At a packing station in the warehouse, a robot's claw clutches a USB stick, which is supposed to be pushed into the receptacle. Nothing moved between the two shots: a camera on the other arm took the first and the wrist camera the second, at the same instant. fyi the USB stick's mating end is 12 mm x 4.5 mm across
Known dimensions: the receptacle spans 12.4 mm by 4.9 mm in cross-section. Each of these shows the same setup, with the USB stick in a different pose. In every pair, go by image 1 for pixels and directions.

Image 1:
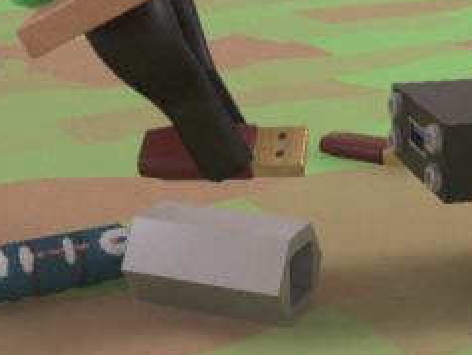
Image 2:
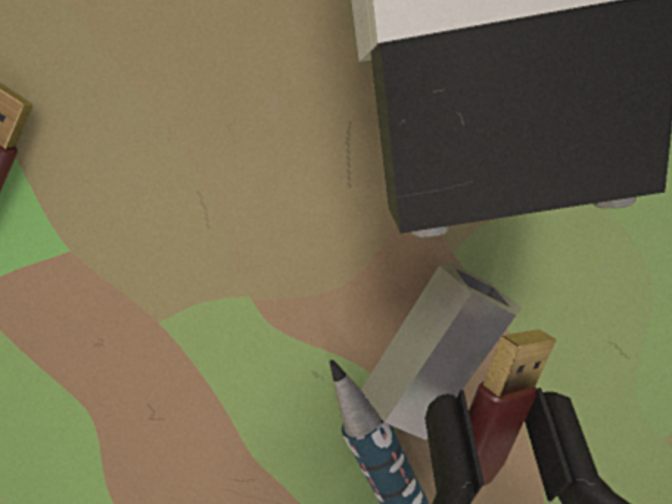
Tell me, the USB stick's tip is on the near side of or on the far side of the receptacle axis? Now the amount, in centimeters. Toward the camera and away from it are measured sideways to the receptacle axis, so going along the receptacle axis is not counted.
Near side, 0.23 cm
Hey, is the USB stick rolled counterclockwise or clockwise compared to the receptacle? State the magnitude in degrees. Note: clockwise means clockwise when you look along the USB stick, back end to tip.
Clockwise, 31°
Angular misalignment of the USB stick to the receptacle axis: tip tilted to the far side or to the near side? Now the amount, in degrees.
Near side, 20°
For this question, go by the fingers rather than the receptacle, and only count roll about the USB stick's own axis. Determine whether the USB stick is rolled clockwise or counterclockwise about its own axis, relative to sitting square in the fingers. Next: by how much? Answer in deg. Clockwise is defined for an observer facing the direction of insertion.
Clockwise, 31°

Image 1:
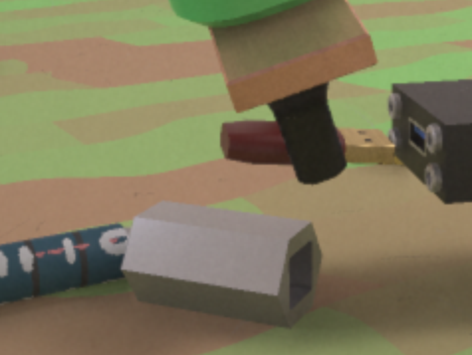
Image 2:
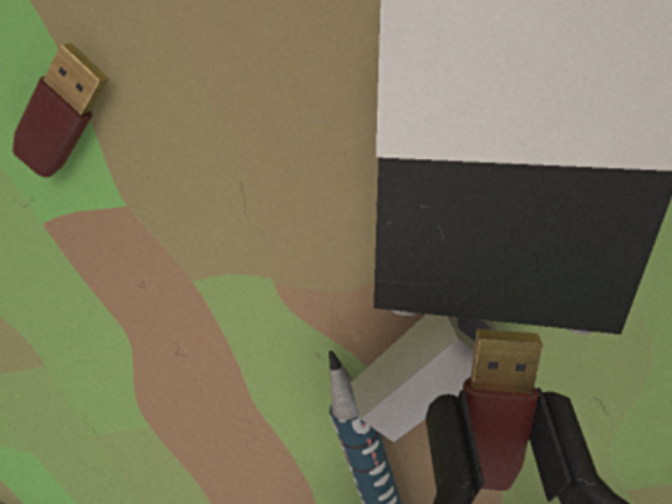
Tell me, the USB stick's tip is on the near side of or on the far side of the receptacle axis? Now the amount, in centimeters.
Near side, 0.42 cm
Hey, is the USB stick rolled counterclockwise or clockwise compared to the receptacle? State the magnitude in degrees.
Clockwise, 4°
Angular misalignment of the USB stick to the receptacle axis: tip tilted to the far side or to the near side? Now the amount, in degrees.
Far side, 3°
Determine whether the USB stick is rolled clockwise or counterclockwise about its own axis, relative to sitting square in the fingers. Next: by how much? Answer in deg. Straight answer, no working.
Counterclockwise, 10°

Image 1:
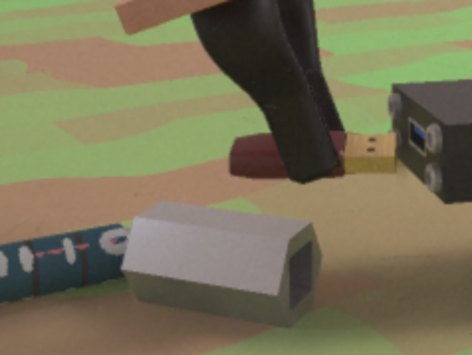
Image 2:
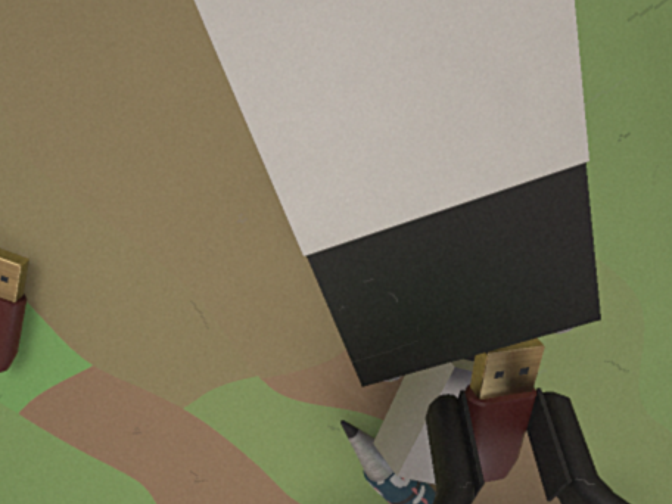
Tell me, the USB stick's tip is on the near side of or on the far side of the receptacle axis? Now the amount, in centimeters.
Near side, 0.65 cm
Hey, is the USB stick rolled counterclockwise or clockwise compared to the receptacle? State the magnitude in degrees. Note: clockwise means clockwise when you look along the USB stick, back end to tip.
Clockwise, 10°
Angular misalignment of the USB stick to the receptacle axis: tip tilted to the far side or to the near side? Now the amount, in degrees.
Near side, 19°
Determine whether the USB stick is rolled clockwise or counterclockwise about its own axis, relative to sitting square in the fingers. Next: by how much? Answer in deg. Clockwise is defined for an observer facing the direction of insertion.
Clockwise, 10°

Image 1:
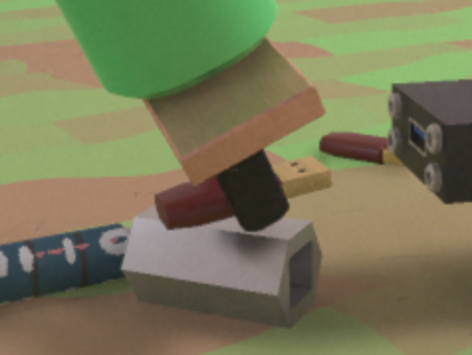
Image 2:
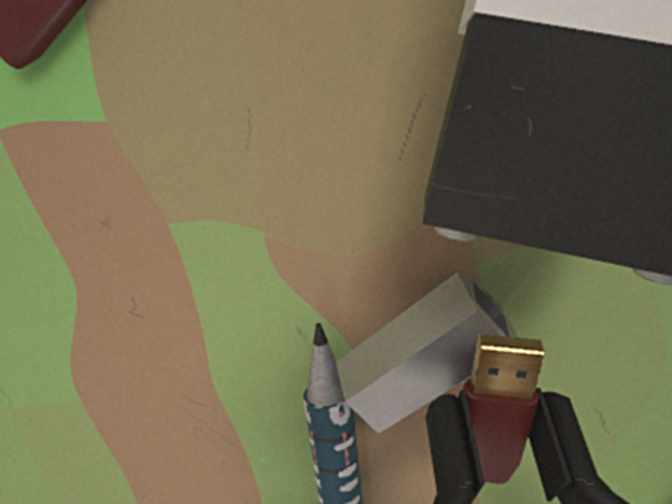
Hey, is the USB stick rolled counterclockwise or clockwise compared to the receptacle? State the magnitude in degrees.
0°
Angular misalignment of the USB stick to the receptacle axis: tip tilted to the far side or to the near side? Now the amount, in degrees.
Far side, 6°
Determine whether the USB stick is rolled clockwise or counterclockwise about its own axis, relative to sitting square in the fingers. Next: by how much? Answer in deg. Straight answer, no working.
Counterclockwise, 12°
